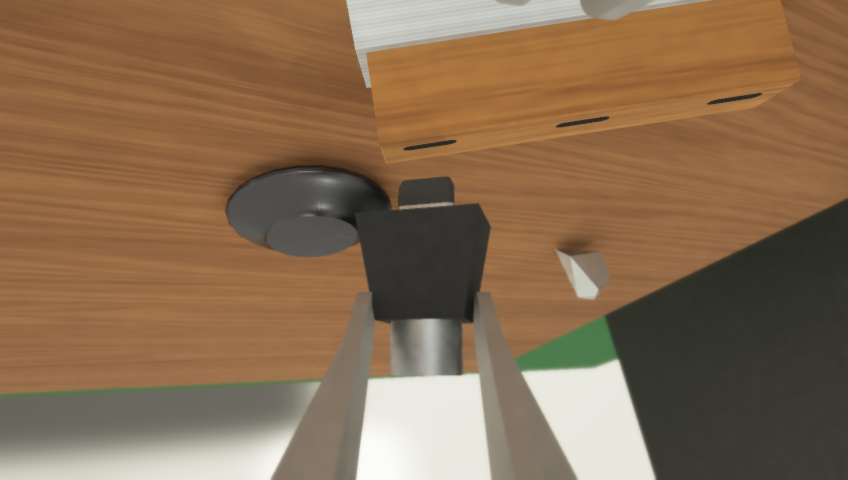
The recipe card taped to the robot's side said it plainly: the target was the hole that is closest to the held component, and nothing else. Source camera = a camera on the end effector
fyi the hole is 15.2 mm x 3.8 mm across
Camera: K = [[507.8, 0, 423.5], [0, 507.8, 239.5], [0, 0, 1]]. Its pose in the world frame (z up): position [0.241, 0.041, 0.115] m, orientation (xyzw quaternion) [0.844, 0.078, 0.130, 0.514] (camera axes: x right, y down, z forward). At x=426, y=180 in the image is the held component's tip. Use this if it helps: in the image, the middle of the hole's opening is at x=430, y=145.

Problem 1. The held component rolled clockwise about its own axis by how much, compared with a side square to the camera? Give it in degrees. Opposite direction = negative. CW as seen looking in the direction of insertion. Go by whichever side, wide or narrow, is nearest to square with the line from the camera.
-14
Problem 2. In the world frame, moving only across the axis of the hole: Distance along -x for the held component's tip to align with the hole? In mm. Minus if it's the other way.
-6.3
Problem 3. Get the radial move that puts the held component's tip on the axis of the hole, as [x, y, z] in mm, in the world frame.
[6.3, -9.1, -3.6]
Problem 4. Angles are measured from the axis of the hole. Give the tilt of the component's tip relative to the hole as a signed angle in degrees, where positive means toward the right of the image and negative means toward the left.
+8°
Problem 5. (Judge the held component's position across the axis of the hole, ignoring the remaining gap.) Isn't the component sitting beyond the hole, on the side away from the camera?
No
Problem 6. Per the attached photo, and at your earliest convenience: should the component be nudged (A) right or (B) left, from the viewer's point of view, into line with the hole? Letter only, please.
A
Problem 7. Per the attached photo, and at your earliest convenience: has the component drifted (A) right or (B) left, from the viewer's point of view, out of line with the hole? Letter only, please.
B
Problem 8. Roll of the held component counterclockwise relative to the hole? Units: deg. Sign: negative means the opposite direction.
13
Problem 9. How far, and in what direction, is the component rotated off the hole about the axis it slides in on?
13 degrees counterclockwise
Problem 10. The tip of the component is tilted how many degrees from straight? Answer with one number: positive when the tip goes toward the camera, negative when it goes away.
-7°
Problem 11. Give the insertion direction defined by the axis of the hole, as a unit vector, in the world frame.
[-0.10, 0.30, -0.95]
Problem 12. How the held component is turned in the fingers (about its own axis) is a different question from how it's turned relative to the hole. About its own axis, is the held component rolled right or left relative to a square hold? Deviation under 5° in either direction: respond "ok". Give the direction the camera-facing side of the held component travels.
Left
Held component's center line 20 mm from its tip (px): x=426, y=257
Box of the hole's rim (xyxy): [403, 139, 456, 151]
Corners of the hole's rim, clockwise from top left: x=403, y=147, x=456, y=139, x=456, y=143, x=403, y=151
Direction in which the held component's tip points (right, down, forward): [0.00, -0.97, 0.24]
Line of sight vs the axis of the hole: 72°
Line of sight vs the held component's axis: 69°
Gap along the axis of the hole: 12.5 mm
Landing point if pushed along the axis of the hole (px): x=418, y=133
